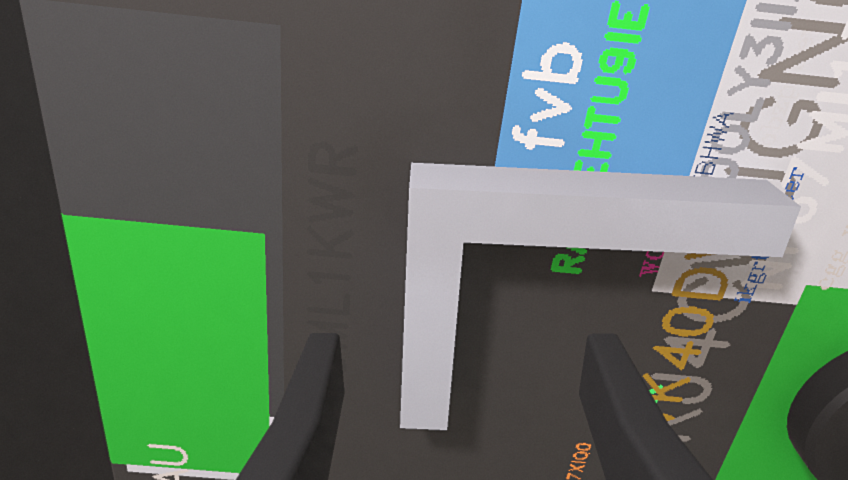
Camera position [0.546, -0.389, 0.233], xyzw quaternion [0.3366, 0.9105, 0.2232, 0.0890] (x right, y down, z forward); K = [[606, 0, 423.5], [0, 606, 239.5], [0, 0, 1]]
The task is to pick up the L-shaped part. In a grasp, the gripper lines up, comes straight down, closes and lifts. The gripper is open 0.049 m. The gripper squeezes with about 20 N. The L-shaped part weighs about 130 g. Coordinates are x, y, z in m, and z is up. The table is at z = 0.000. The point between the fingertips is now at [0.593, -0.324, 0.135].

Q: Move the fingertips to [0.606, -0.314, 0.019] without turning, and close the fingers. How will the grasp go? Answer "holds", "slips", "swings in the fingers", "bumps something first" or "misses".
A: bumps something first
